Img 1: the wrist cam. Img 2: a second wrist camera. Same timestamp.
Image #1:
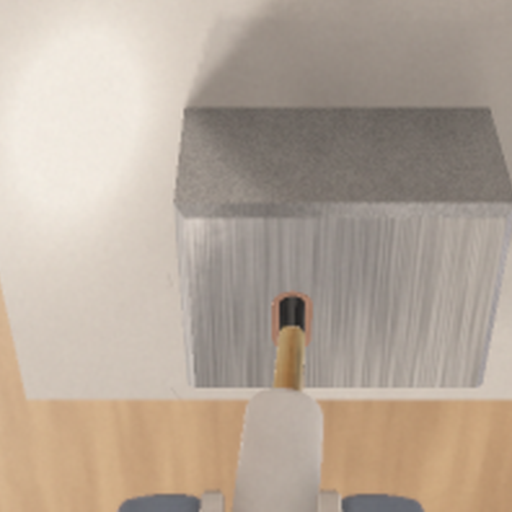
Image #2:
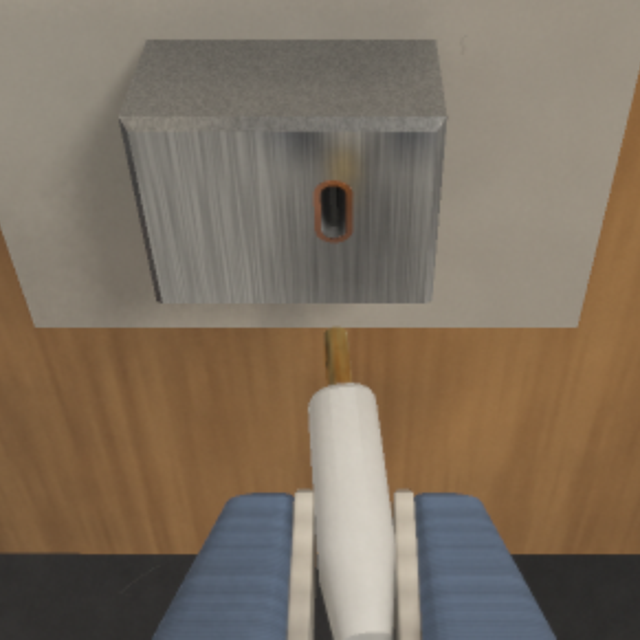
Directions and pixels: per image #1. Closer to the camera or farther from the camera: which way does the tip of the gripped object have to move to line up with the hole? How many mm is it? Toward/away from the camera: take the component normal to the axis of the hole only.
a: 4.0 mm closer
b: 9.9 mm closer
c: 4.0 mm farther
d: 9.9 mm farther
d
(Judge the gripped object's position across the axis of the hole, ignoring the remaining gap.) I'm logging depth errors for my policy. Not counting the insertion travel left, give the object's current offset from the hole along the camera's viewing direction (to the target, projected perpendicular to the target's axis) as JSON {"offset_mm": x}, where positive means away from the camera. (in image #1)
{"offset_mm": -9.9}
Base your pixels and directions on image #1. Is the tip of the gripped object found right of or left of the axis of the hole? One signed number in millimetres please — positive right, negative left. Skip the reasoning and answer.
-0.1
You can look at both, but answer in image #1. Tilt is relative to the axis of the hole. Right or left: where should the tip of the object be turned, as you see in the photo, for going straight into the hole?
left
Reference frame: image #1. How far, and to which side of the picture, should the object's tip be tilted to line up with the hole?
6° to the left
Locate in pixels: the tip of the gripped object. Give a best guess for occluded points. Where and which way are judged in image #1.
(292, 352)
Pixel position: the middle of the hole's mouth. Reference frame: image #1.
(292, 321)
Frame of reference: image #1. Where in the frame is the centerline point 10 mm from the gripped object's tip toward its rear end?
(281, 457)
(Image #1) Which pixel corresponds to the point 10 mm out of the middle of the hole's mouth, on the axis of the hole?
(293, 410)
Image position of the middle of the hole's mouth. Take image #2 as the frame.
(333, 212)
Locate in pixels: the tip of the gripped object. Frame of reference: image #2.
(335, 347)
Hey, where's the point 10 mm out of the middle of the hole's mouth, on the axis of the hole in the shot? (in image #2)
(331, 287)
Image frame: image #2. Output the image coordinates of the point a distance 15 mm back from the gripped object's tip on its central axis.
(350, 495)
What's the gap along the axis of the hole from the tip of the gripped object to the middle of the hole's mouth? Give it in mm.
10.3 mm
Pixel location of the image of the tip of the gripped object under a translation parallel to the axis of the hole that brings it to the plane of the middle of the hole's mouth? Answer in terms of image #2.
(337, 269)
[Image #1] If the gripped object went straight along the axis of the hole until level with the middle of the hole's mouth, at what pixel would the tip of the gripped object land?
(290, 261)
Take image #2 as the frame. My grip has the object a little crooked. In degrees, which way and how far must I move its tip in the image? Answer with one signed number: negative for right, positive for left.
-6°
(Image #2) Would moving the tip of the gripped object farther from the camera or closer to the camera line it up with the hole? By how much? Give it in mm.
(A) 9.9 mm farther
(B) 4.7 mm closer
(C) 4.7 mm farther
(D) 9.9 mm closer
D
